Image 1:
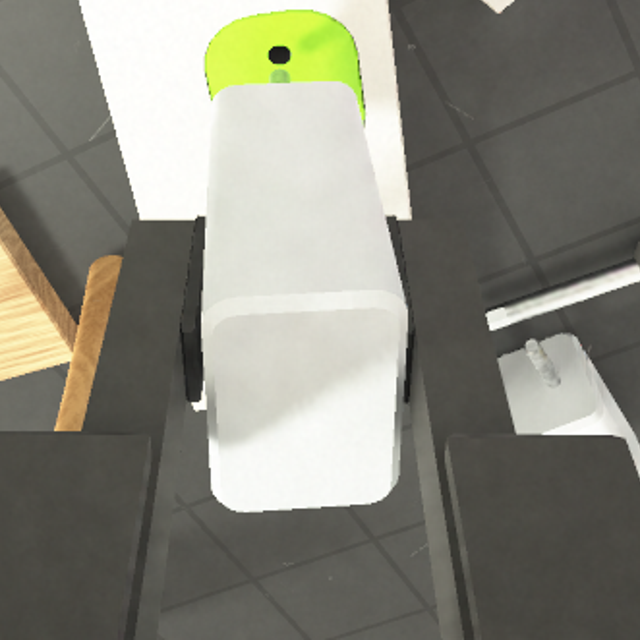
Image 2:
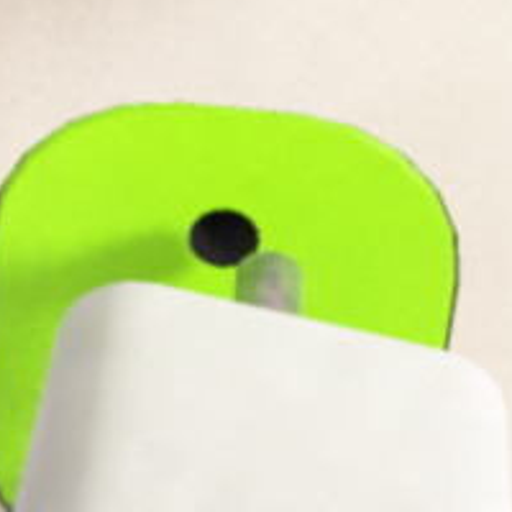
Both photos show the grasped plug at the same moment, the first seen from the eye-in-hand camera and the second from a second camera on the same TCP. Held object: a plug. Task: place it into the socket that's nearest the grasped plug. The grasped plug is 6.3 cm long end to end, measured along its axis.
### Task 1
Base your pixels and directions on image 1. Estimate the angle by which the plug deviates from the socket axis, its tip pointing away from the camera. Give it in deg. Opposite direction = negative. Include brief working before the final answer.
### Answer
If it were straight, the plug would be seen about 38° from end-on
It's seen about 37° from end-on
Its tail end leans 38 - 37 = 1° closer to the camera, so its tip points farther from the camera
Answer: +1

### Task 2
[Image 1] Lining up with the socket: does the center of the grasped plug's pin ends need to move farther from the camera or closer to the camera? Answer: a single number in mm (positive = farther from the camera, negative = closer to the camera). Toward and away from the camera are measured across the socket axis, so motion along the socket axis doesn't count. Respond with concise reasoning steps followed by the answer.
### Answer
Image 1: tip at [280, 116], socket at [286, 93]
Image 2: tip at [235, 387], socket at [210, 354]
Let g be the gap along the axis, d the offset away from image 1's camera, and s the offset to the right in image 1
s ≈ -1.4 mm
In image 1 it looks 4.6 mm out along the axis: 0.59 g + 0.81 d + 0.01 s = 4.6
In image 2 it looks 2.1 mm out along the axis: 0.62 g - 0.78 d - 0.14 s = 2.1
Solving: g = 5.3 mm, d = 1.8 mm
Answer: -1.8

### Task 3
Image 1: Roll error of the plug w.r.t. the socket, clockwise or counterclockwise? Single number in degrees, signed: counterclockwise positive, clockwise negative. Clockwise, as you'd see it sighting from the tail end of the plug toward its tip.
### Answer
-8

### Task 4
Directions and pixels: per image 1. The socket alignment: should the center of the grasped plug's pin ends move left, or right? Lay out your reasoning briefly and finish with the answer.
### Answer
Tip at [280, 116], socket at [286, 93]
Gap along the axis ≈ 5.3 mm
Pushed straight in, it lands at [279, 100]
Its miss has a component of 6.8 px left
Scale that way ≈ 4.8 px/mm
Offset = 6.8 / 4.8 = 1.4 mm
Answer: right

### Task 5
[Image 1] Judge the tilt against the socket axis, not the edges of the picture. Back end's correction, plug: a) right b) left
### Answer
b
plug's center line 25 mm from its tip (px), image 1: [288, 205]
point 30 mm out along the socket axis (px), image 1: [290, 199]
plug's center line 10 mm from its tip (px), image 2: [227, 493]
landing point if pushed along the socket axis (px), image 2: [236, 337]
